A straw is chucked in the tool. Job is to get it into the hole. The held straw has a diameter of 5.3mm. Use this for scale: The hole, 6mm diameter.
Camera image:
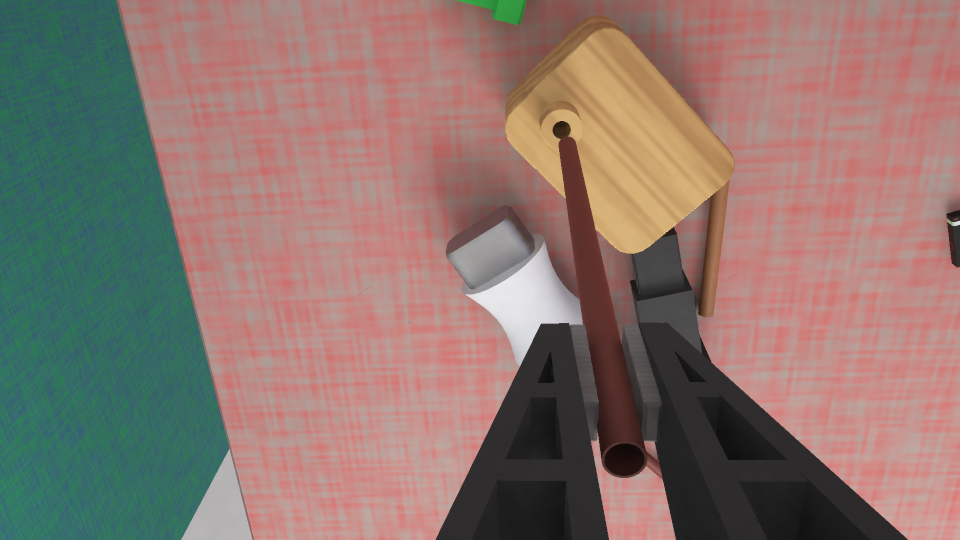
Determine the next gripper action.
Tilt the straw's back end 2.1 degrees farther from the camera, pivoting on its tip. Shift the straw 0.0006 m left and 0.0009 m farther from the camera. Then push it straight in.
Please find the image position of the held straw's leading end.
[567, 145]
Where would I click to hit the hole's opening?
[561, 130]
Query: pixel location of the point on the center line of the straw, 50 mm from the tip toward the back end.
[576, 196]
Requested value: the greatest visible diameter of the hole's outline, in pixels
18 px
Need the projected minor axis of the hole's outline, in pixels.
18 px
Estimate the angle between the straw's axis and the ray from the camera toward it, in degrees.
14.4 degrees
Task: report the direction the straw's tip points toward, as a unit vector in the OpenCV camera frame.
[0.06, -0.40, 0.91]
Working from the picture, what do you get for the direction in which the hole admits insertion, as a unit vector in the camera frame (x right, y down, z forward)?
[0.04, -0.43, 0.90]
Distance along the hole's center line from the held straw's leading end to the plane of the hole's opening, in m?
0.0214 m
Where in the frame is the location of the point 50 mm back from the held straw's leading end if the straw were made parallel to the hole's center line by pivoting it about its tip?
[580, 203]
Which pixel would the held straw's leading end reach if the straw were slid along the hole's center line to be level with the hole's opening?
[563, 126]
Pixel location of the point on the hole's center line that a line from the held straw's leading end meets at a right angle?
[565, 148]
